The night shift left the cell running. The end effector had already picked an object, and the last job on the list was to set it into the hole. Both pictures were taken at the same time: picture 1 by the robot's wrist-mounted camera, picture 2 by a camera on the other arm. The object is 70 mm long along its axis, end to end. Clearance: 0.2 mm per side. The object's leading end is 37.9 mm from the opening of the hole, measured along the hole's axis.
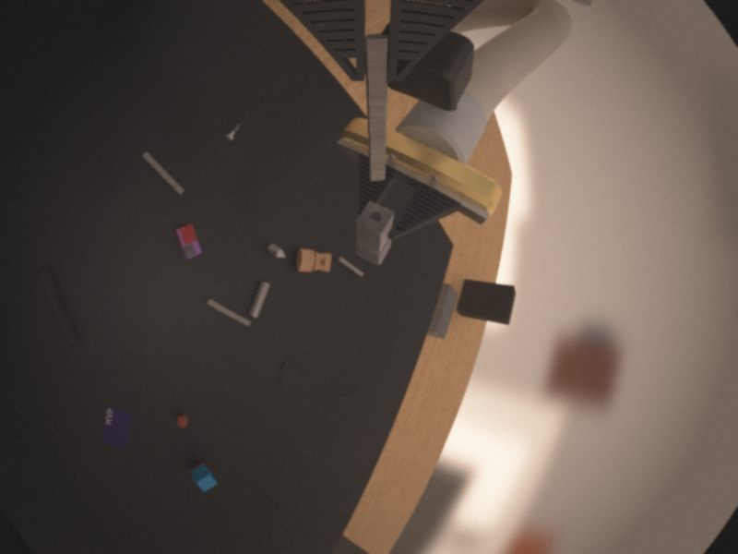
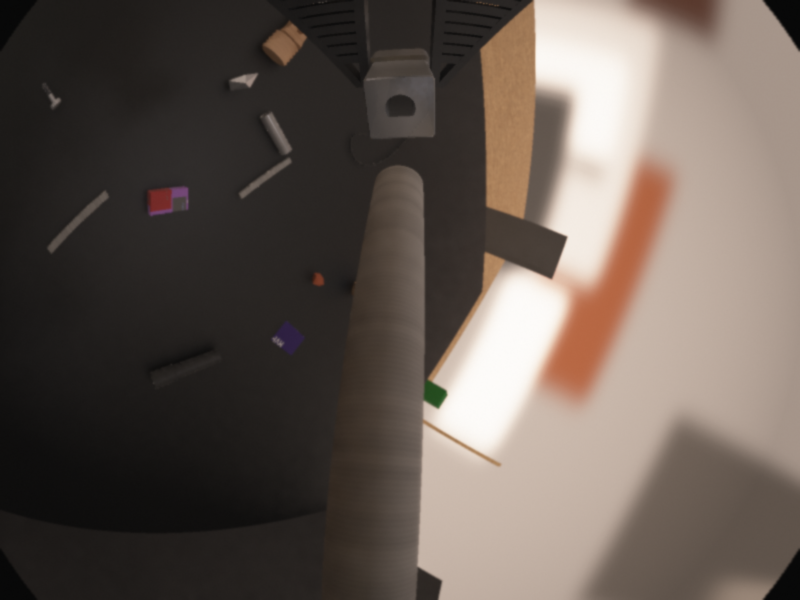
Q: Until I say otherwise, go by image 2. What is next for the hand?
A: Swing the object's rear end 2° right, pivoting on its tip. Roll it 34° clockwise, as seen from its rear end. Then guide it straight in.
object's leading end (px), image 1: x=377, y=177
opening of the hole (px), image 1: x=375, y=216
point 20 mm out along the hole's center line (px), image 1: x=376, y=197
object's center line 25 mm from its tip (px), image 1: x=377, y=139
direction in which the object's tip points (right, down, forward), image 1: [0.02, 0.33, 0.94]
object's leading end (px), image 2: x=398, y=186
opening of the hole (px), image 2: x=400, y=108
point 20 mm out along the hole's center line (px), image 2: x=399, y=138
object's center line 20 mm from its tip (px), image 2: x=389, y=292
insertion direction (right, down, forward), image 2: [0.01, -0.83, 0.56]
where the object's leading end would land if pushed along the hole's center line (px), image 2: x=400, y=108
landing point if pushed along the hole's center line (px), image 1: x=375, y=216

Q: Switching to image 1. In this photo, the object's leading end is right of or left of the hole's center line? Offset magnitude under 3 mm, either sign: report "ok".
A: ok
